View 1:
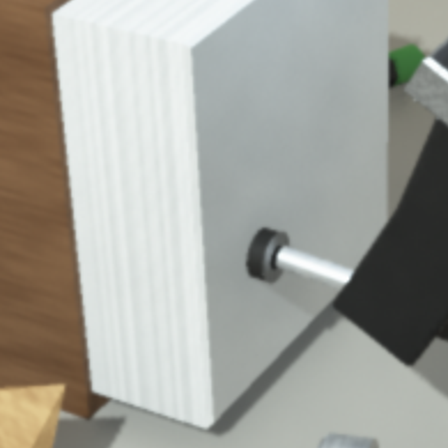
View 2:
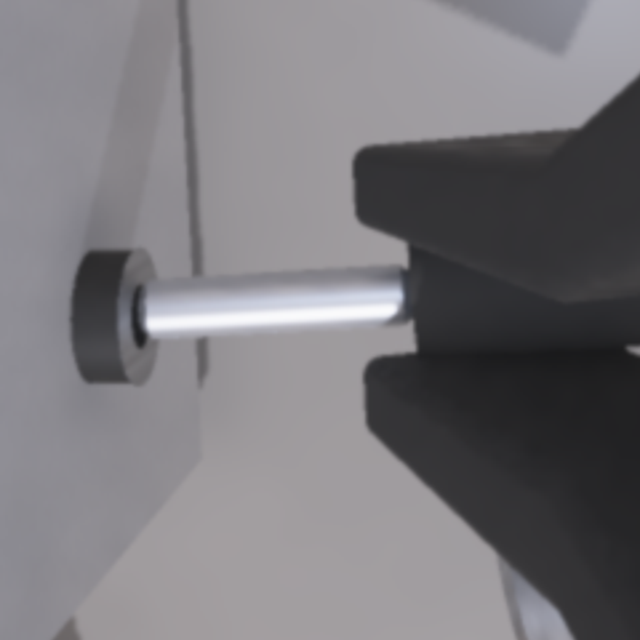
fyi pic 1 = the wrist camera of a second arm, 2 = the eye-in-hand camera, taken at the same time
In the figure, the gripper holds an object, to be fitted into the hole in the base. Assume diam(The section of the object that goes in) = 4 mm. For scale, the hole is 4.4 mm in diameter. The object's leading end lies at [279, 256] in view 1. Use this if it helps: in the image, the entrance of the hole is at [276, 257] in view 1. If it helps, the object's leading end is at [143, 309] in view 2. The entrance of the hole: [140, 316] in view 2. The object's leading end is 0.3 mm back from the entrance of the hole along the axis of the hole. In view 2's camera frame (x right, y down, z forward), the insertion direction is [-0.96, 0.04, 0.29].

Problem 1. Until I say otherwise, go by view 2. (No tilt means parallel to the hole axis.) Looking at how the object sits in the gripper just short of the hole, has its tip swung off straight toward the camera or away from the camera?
Its tip has swung 5.6° toward the camera.

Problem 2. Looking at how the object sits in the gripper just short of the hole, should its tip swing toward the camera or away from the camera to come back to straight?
Its tip should swing 5.6° away from the camera.

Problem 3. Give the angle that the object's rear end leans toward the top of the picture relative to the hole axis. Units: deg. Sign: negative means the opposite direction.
+3.6

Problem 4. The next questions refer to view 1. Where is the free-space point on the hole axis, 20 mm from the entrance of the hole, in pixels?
[379, 286]

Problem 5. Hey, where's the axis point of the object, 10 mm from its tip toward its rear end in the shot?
[331, 274]

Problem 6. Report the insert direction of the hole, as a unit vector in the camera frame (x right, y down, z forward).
[-0.85, -0.27, 0.45]

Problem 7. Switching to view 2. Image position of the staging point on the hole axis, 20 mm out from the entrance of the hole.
[438, 318]

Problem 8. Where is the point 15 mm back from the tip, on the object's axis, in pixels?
[366, 296]

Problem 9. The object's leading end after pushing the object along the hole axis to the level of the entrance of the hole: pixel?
[139, 309]

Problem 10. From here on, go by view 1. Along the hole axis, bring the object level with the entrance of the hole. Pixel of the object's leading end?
[277, 255]
